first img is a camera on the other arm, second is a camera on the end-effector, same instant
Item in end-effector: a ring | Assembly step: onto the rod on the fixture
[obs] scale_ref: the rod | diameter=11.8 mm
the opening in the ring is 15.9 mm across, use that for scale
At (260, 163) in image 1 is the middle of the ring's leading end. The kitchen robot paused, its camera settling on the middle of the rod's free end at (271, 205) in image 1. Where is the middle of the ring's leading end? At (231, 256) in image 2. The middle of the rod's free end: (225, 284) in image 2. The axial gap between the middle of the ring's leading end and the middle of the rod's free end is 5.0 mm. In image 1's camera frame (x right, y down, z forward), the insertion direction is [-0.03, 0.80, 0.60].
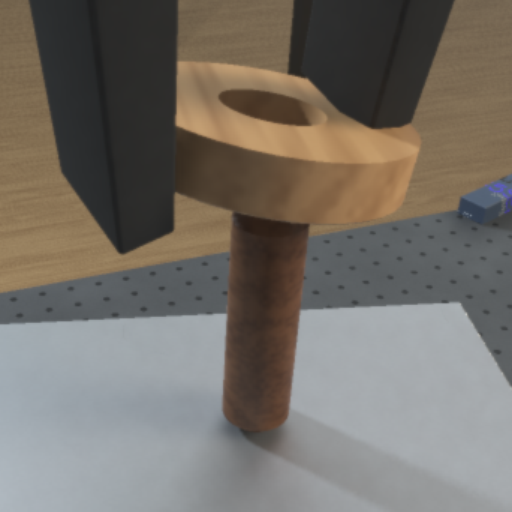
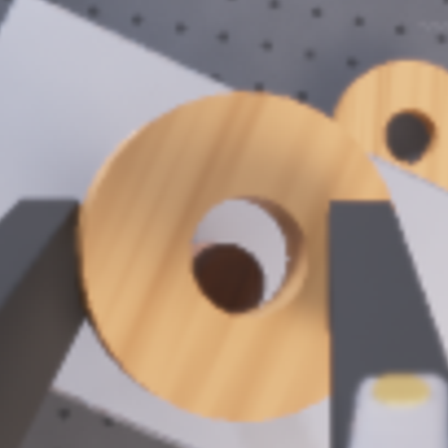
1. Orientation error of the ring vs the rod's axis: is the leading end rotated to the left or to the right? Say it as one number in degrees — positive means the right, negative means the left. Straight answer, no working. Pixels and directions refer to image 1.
-8

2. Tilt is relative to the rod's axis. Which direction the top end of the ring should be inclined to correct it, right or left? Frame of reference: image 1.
It should be inclined to the left.

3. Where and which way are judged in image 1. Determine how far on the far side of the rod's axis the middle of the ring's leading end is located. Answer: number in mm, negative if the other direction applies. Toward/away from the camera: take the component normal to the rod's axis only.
3.3

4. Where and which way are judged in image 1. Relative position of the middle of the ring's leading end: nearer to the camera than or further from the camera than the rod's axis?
Further

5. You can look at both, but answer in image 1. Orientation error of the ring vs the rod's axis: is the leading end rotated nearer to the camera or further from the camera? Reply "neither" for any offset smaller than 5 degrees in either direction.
Nearer

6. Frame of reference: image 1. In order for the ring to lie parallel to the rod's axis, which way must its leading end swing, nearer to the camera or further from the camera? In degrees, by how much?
Further, 7 degrees
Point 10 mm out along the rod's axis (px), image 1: (276, 142)
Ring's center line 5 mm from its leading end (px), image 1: (267, 130)
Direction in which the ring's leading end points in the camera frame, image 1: [-0.18, 0.85, 0.50]
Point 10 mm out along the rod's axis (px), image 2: (233, 287)
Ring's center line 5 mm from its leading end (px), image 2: (242, 257)
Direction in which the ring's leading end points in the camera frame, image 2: [-0.36, 0.13, 0.92]
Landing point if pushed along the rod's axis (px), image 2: (227, 256)
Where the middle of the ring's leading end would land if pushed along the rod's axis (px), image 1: (258, 194)

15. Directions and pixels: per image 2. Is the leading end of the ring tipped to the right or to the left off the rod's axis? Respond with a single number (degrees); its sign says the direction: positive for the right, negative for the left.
-11

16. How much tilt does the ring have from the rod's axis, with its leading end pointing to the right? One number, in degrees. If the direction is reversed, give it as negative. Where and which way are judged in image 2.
-11
